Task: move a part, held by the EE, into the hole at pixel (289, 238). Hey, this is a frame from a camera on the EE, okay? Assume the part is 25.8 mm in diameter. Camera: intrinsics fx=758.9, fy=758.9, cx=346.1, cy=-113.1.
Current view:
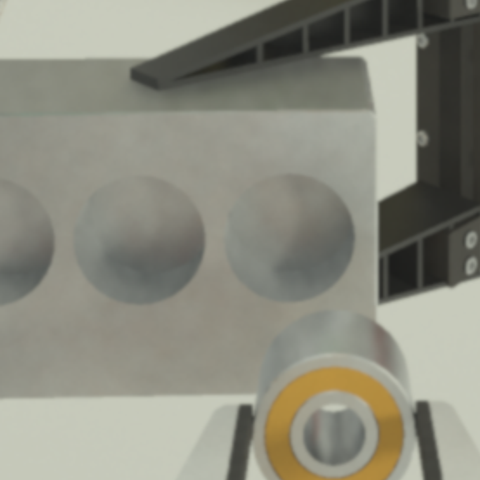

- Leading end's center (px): (334, 383)
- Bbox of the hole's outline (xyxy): [224, 174, 354, 302]
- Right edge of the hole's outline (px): (354, 240)
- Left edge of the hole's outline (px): (223, 235)
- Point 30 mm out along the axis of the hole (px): (279, 331)
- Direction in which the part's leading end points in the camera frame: [-0.02, -0.03, 1.00]
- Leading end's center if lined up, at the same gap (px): (282, 302)
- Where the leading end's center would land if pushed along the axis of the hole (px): (333, 308)

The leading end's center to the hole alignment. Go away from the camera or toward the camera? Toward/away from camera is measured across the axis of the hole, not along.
Toward

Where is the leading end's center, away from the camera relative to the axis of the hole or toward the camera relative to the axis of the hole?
Away

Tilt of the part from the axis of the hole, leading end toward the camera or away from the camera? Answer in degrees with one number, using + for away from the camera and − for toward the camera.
0
